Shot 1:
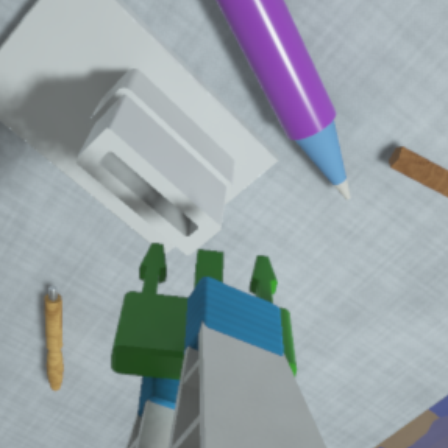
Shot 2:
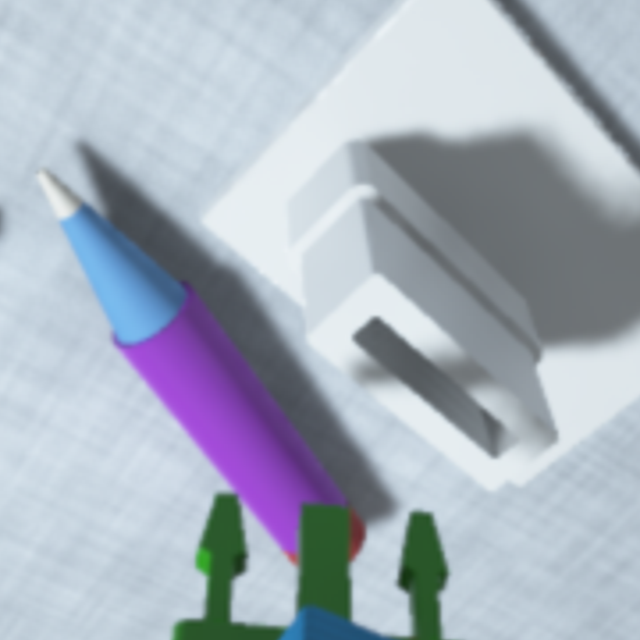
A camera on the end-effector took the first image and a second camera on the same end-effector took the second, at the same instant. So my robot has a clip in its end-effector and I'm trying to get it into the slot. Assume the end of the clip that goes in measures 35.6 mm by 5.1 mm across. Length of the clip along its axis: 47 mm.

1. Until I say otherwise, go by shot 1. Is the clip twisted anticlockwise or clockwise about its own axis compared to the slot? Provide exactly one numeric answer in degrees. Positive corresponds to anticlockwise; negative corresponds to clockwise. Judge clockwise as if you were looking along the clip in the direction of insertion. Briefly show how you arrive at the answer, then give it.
Across its leading end, its midline runs from x=150, y=250 to x=268, y=264
Matched to the slot, that would run from x=165, y=219 to x=250, y=291
So it's rolled about 37° anticlockwise
Final answer: +37

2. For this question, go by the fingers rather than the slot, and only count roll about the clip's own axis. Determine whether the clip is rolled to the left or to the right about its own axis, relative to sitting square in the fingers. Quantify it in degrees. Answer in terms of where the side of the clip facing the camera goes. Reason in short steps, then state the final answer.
Across its leading end, its midline runs from x=150, y=250 to x=268, y=264
Square in the fingers, that would run from x=156, y=231 to x=260, y=281
So it's rolled about 22° to the left
Final answer: 22 deg left

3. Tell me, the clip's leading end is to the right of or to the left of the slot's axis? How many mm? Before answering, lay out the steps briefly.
Leading end at x=209, y=257, slot at x=150, y=195
Gap along the axis ≈ 30.8 mm
Pushed straight in, it lands at x=218, y=199
Its miss has a component of 67.5 px to the right
Scale that way ≈ 3.28 px/mm
Offset = 67.5 / 3.28 = 20.6 mm
Final answer: 20.6 mm right

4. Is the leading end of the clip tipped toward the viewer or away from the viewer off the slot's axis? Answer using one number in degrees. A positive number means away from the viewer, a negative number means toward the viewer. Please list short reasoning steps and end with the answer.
If it were straight, the clip would be seen about 35° from end-on
It's seen about 31° from end-on
Its tail end leans 35 - 31 = 4° toward the viewer, so its leading end points away from the viewer
Final answer: +4
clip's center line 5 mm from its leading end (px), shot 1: x=209, y=266
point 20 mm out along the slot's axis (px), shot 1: x=139, y=231
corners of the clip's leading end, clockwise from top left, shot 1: x=150, y=242, x=269, y=256, x=266, y=271, x=149, y=258
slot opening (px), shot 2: x=438, y=391
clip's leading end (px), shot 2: x=323, y=514
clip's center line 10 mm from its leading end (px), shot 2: x=323, y=563
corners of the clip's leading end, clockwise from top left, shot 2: x=215, y=491, x=434, y=512, x=427, y=536, x=213, y=516
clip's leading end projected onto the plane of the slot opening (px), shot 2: x=312, y=394

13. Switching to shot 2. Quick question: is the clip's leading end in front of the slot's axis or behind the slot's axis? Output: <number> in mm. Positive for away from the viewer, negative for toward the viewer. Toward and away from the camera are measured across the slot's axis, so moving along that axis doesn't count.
-3.6
